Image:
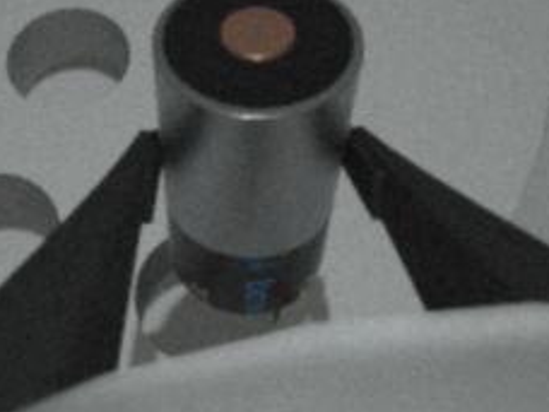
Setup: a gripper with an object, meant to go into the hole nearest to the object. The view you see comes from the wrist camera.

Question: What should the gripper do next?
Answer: Swing the object's top 10.3° toward the camera, pivoting on its lower end. Move the object 8.2 mm left and 6.4 mm toward the camera. Then slide it straight in.
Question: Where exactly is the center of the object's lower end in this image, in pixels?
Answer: [245, 246]
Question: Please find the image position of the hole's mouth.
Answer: [207, 294]
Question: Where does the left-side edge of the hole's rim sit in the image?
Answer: [134, 291]
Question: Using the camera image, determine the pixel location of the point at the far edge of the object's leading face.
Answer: [246, 185]
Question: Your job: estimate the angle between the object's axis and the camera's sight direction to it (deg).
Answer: 32.1°
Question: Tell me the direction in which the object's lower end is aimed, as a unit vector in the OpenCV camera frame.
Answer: [0.04, 0.61, 0.79]
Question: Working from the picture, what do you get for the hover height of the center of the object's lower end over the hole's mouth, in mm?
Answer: 14.0 mm
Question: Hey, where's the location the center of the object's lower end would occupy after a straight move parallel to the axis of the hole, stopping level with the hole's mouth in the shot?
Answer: [243, 269]
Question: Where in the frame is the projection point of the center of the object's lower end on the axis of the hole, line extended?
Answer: [206, 273]
